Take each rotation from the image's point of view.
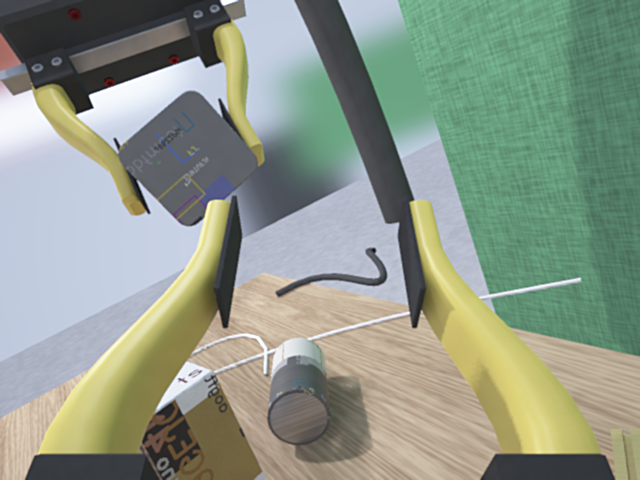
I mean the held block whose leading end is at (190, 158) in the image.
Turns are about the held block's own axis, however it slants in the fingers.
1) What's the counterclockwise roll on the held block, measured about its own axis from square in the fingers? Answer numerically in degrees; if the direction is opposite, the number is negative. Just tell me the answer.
19
